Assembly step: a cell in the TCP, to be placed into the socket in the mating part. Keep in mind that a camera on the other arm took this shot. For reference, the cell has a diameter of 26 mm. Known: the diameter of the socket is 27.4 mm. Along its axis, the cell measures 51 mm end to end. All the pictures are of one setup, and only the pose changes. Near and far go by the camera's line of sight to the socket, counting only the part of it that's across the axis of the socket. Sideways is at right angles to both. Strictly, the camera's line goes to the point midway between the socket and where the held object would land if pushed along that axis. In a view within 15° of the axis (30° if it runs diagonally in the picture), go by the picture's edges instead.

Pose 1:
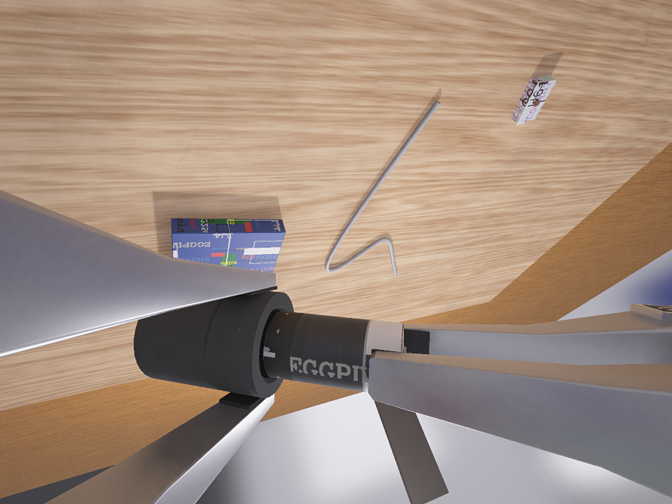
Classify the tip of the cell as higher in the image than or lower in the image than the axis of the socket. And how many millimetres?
lower, 0.1 mm

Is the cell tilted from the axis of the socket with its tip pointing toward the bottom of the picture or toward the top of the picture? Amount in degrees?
0°

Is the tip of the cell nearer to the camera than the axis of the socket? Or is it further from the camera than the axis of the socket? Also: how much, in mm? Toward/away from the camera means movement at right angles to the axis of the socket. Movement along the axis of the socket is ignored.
nearer, 0.2 mm
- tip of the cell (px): (276, 343)

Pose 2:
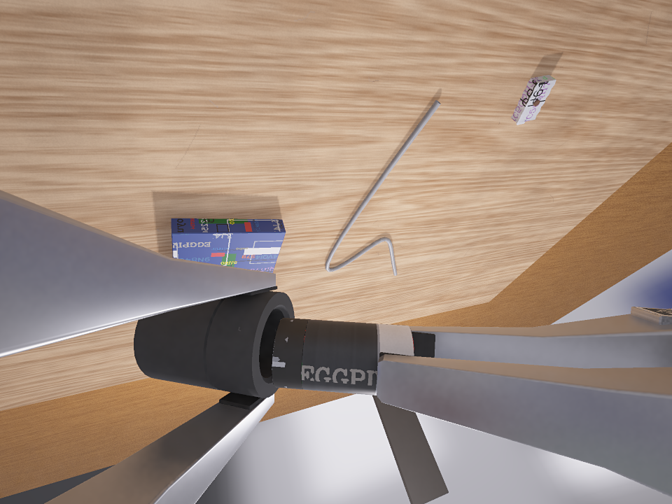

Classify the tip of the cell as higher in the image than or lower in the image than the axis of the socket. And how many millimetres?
lower, 3.0 mm

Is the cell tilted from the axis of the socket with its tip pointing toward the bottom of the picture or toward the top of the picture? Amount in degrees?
down, 3°

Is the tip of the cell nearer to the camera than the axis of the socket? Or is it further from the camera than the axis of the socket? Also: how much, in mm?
nearer, 3.5 mm
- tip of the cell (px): (279, 351)

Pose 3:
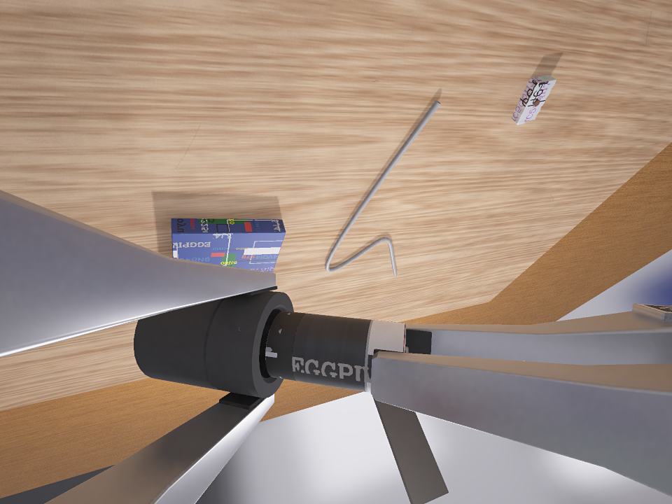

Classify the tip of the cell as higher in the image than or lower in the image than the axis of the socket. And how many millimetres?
0.0 mm

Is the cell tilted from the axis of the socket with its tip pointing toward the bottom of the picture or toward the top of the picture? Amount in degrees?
0°

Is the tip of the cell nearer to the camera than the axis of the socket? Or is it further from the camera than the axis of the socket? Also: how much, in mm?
0.0 mm
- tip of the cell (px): (278, 343)

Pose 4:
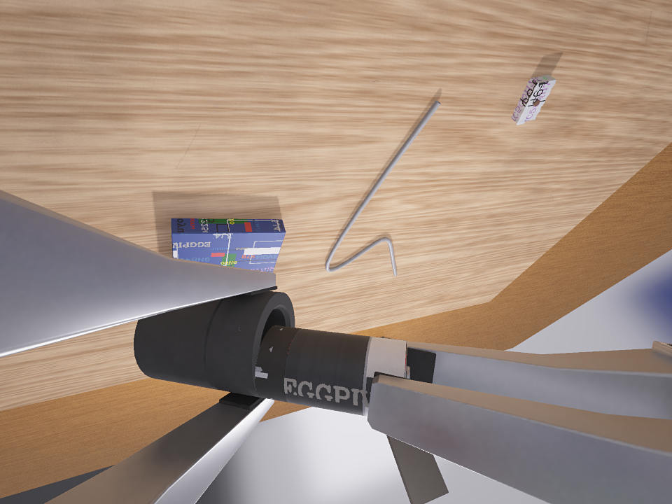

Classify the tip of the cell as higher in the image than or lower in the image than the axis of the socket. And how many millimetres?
lower, 6.8 mm

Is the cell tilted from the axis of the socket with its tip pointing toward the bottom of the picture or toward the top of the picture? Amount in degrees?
0°

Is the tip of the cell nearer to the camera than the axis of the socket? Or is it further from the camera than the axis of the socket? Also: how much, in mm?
nearer, 7.5 mm
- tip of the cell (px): (270, 360)

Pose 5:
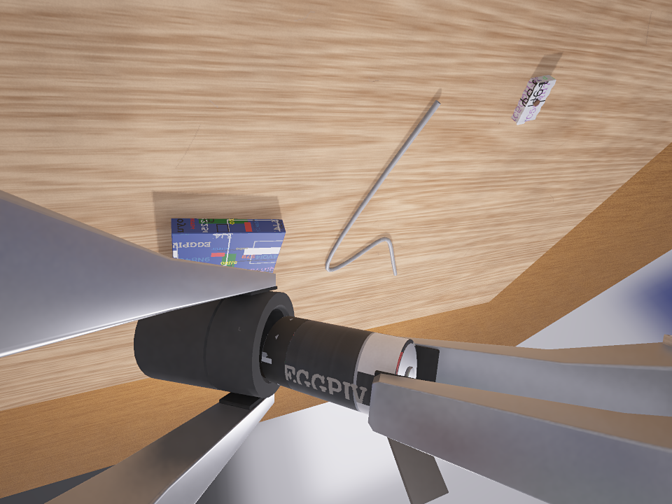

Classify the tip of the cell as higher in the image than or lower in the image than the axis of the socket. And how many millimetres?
lower, 1.9 mm

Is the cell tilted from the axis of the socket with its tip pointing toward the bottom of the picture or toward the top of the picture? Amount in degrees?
up, 5°

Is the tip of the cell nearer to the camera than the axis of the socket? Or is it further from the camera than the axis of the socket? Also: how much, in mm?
nearer, 2.0 mm
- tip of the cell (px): (283, 348)

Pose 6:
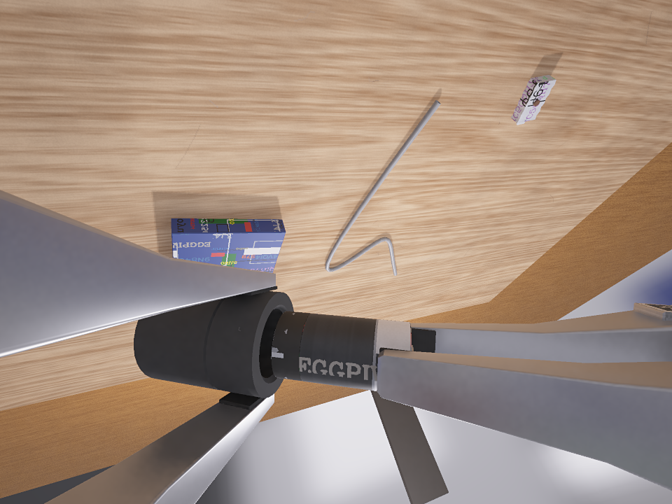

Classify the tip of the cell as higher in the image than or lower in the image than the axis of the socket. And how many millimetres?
higher, 0.1 mm

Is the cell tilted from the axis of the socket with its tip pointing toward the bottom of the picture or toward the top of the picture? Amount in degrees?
down, 1°

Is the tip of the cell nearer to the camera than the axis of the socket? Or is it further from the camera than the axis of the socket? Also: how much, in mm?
nearer, 0.4 mm
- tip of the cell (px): (282, 343)

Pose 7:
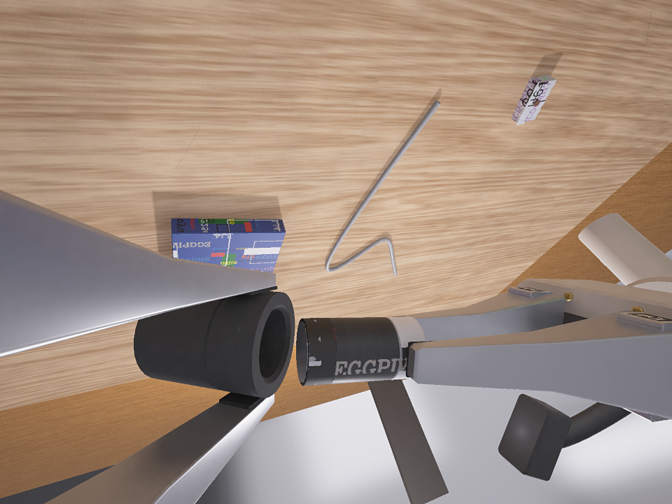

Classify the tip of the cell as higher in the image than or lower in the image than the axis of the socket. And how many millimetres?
lower, 1.9 mm

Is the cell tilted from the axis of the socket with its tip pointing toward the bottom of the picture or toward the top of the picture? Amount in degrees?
down, 9°

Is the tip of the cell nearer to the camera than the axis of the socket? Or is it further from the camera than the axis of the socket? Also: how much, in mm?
further, 1.5 mm
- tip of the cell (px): (301, 351)

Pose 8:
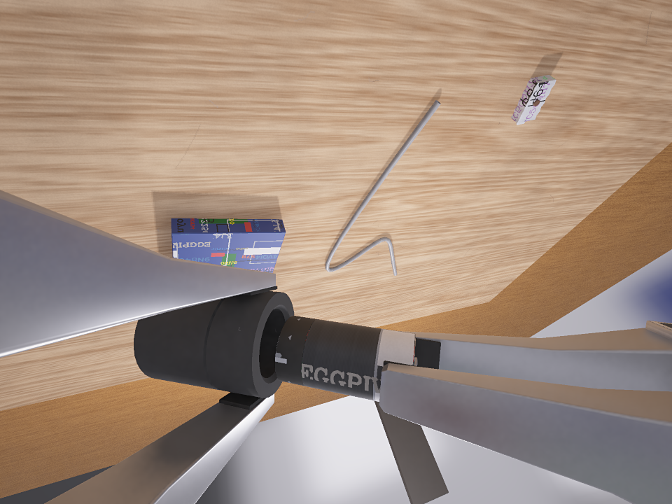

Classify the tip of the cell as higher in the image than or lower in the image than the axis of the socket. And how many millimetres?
lower, 1.2 mm

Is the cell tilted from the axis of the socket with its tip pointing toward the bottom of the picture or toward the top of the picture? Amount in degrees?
up, 2°

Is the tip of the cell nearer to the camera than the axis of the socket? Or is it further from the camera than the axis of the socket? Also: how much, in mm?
further, 2.5 mm
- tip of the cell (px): (287, 347)
